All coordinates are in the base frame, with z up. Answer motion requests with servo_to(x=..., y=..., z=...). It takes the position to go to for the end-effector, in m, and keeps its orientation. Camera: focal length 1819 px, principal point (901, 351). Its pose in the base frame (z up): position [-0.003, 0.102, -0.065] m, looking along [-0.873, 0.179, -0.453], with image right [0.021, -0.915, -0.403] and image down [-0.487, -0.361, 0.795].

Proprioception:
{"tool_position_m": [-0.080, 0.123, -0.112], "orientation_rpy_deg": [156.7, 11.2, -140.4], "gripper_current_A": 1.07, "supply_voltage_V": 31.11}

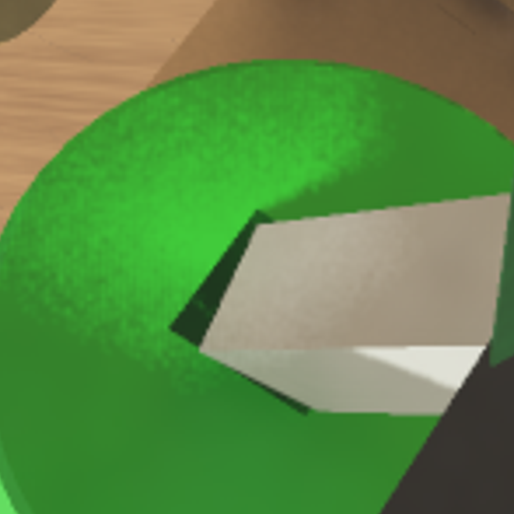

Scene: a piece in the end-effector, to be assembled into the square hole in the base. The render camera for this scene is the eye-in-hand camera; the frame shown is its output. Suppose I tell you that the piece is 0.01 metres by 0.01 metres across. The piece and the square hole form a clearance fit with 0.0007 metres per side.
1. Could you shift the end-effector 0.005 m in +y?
servo_to(x=-0.080, y=0.128, z=-0.112)
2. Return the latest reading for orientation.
[156.7, 11.2, -140.4]
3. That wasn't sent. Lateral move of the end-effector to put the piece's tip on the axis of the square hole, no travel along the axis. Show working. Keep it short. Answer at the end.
Now at [-0.080, 0.123, -0.112]
Move by [0.000, 0.000, -0.002]
x: -0.080 + 0.000 = -0.080
y: 0.123 + 0.000 = 0.123
z: -0.112 - 0.002 = -0.114
So: servo_to(x=-0.080, y=0.123, z=-0.114)
